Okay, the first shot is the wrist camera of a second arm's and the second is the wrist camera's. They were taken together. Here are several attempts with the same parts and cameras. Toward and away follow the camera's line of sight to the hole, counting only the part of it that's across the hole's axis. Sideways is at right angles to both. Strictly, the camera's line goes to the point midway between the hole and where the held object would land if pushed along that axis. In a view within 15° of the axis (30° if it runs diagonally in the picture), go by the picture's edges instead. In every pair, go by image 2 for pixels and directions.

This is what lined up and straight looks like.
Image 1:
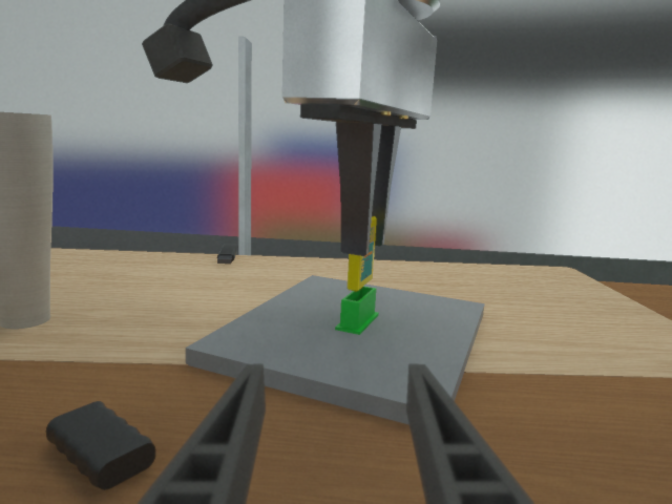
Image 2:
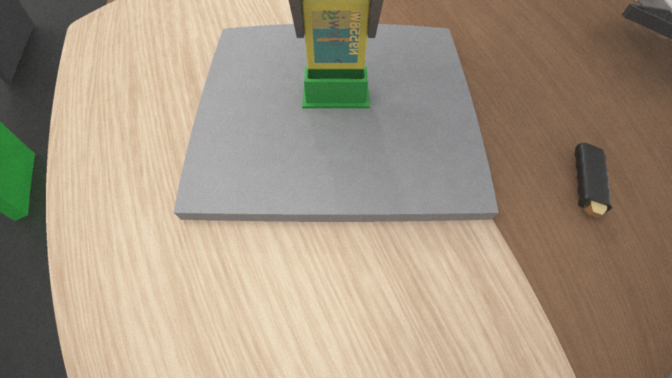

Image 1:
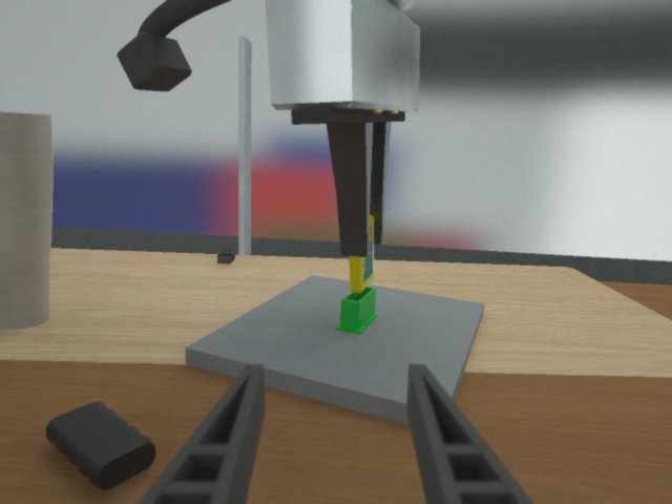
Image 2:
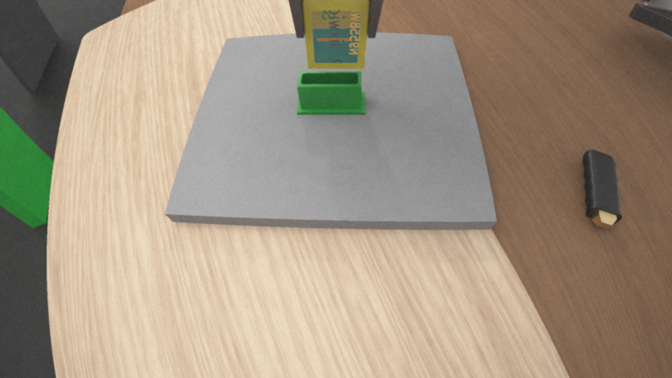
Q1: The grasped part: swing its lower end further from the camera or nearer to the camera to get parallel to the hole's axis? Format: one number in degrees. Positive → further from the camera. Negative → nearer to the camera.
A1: -4
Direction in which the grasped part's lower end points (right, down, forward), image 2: [0.00, 0.44, 0.90]

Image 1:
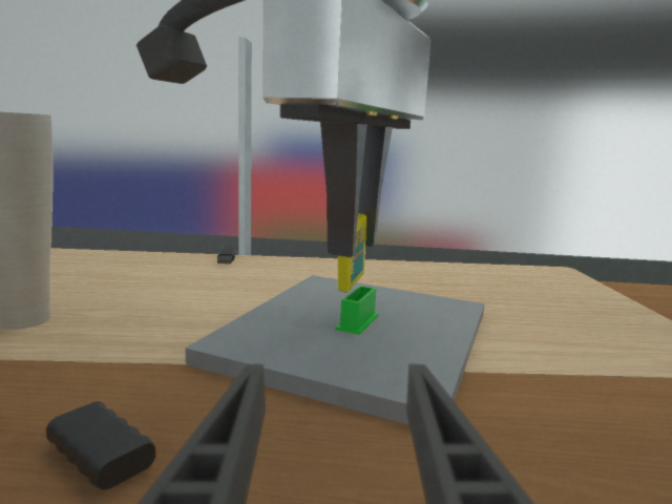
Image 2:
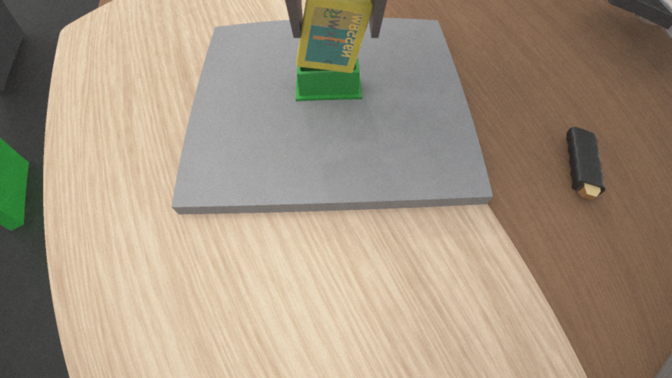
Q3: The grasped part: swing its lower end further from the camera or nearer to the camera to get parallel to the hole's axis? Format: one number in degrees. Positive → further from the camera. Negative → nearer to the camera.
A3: 2
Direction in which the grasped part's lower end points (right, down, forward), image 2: [-0.19, 0.47, 0.86]

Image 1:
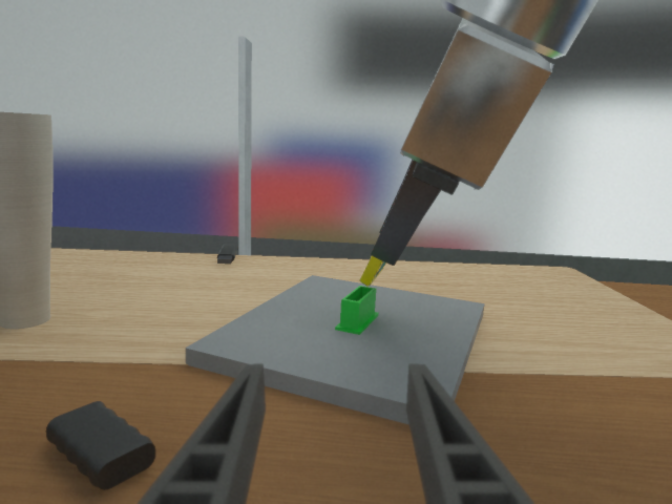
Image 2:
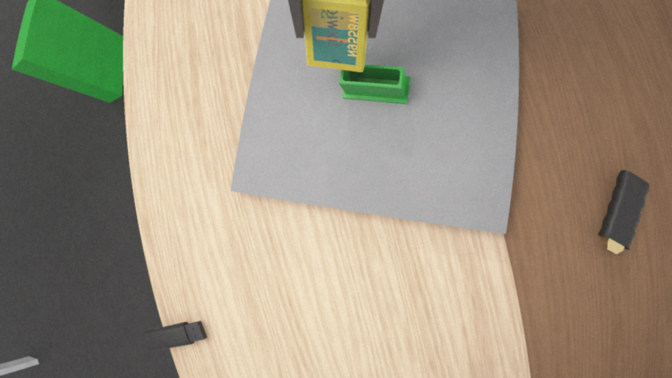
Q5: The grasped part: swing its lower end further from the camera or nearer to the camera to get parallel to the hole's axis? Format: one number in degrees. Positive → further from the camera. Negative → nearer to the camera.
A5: 16
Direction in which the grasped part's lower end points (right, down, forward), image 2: [0.00, 0.44, 0.90]

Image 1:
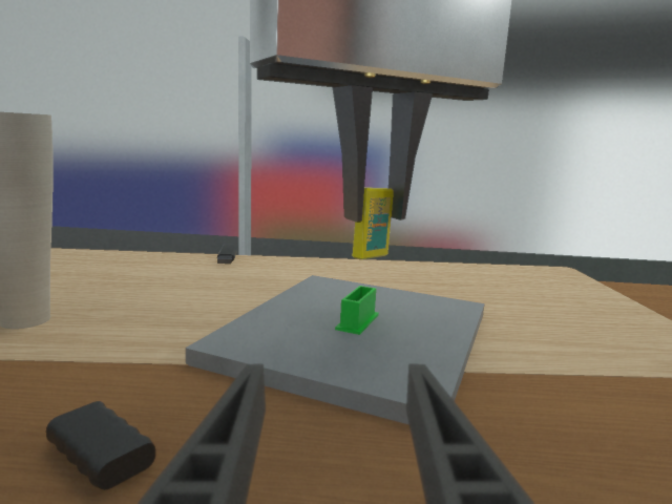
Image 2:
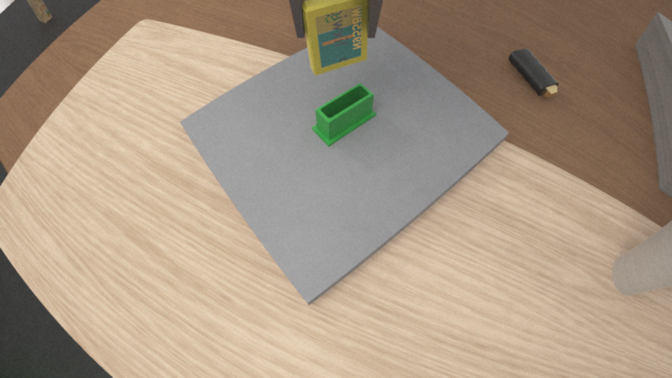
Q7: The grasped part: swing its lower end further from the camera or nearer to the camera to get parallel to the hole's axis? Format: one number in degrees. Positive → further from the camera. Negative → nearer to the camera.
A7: -2
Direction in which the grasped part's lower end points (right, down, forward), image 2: [0.05, 0.40, 0.91]

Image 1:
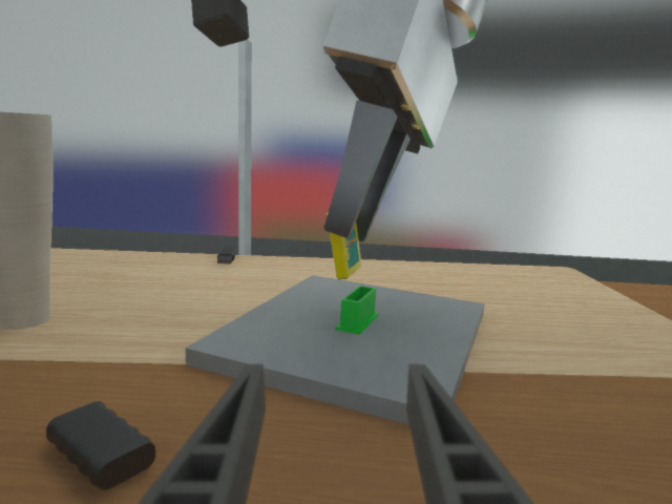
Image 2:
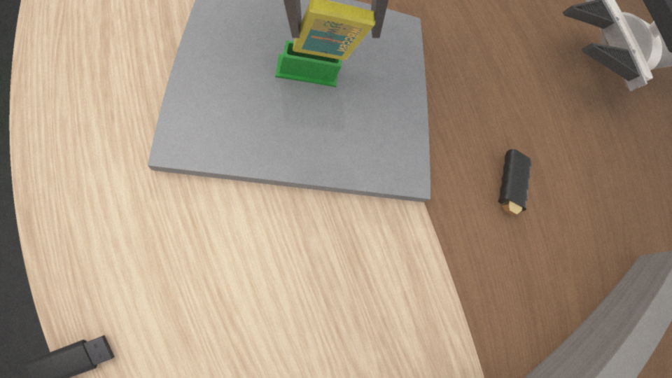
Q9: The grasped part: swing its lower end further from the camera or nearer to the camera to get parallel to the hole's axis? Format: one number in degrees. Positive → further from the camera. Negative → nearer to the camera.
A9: -10
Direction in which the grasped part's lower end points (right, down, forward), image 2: [-0.27, 0.04, 0.96]
